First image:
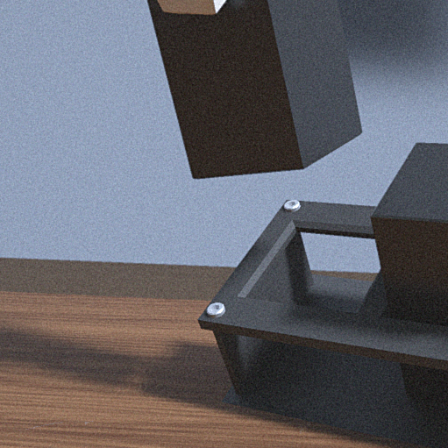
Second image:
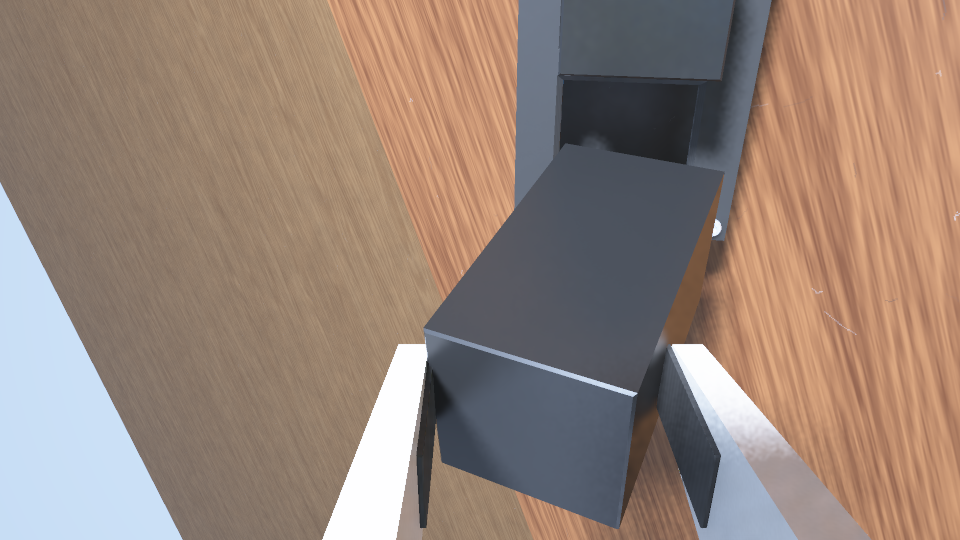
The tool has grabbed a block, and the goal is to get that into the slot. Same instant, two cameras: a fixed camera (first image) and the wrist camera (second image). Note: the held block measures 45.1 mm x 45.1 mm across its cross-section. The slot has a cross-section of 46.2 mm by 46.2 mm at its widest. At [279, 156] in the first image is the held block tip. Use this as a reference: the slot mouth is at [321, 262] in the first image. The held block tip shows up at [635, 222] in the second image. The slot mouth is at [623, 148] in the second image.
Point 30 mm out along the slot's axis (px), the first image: [305, 199]
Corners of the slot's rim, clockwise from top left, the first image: [294, 223], [397, 232], [354, 309], [243, 293]
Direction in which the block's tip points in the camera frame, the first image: [0.22, 0.93, 0.30]
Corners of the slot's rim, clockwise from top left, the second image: [562, 81], [700, 86], [680, 210], [556, 202]
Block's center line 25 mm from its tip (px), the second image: [609, 270]
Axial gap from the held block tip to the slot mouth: 50.2 mm
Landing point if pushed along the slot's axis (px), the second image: [631, 159]
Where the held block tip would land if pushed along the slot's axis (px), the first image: [308, 266]
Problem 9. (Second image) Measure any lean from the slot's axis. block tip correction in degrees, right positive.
-17.3
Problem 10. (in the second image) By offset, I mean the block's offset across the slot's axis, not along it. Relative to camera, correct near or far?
Near
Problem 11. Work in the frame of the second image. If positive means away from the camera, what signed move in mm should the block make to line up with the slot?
-4.7 mm
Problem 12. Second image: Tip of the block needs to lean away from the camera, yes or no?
Yes
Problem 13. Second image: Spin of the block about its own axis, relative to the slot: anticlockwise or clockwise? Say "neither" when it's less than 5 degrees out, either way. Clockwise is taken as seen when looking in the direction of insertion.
neither
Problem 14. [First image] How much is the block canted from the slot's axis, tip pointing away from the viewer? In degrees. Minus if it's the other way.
-18.1
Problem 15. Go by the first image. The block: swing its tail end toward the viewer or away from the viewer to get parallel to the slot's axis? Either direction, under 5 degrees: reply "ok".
Toward
